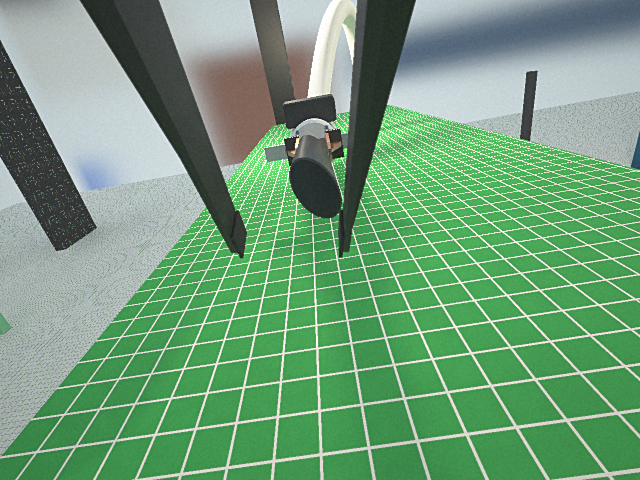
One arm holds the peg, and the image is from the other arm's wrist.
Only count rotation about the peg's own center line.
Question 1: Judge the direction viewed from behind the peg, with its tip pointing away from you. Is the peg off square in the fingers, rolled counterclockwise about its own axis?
No
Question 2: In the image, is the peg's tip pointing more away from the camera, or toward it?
Toward
